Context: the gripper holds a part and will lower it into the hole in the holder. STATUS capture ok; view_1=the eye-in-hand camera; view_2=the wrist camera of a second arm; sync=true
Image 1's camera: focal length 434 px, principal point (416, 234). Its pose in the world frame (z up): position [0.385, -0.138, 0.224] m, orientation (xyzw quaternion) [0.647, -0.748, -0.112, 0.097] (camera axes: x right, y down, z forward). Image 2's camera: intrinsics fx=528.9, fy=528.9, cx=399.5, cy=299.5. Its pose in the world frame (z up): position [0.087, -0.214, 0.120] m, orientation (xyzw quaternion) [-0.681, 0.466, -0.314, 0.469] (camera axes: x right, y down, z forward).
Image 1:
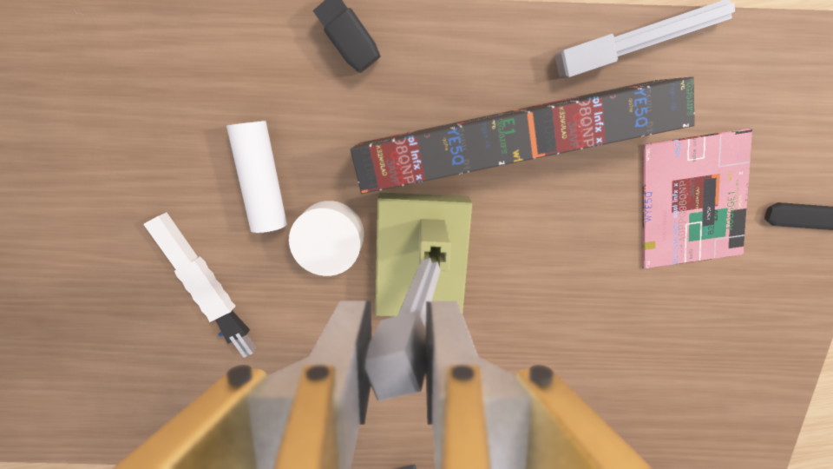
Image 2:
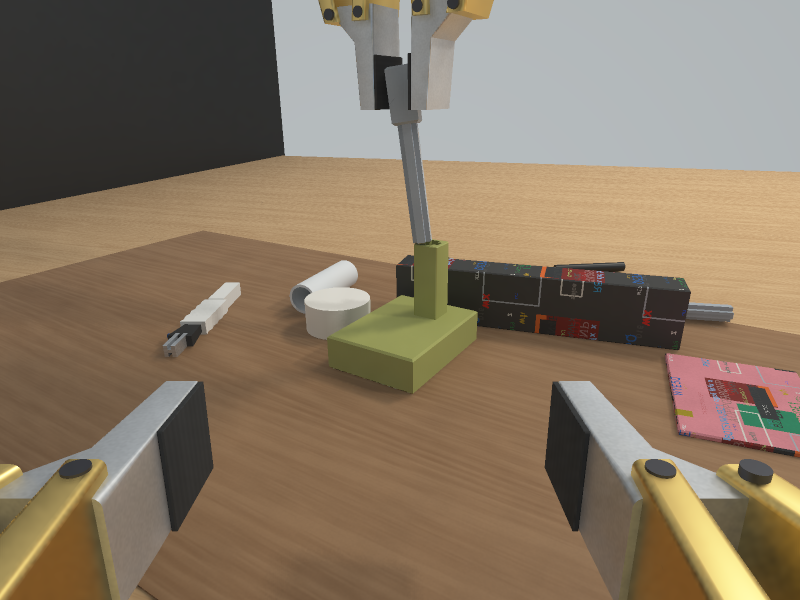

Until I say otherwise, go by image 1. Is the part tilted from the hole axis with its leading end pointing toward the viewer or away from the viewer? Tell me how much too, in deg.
2° away

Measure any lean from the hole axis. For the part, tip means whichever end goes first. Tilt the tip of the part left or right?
Left

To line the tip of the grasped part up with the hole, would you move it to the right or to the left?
right

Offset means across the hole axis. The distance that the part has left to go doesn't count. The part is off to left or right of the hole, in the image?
Left

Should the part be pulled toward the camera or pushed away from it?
pulled

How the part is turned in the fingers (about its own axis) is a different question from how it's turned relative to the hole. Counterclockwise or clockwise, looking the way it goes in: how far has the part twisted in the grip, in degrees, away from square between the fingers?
counterclockwise, 20 degrees

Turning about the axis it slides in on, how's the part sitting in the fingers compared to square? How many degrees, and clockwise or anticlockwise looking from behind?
20 degrees anticlockwise

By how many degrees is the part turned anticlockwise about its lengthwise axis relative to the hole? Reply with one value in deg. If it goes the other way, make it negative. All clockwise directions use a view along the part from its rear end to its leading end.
23

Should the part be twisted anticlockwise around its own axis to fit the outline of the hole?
no
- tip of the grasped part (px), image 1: (429, 268)
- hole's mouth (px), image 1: (435, 256)
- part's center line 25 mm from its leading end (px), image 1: (420, 292)
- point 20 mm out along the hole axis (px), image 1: (437, 275)
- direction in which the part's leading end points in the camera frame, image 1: [0.15, -0.28, 0.95]
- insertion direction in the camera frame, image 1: [0.00, -0.29, 0.96]
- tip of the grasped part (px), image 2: (422, 242)
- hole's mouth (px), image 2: (431, 242)
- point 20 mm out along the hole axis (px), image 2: (432, 201)
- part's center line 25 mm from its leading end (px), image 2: (415, 188)
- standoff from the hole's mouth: 1.1 mm
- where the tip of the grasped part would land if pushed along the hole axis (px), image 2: (422, 244)
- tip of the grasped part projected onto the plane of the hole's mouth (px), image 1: (429, 267)

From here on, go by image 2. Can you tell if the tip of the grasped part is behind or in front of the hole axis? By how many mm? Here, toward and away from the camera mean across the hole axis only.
3.0 mm in front
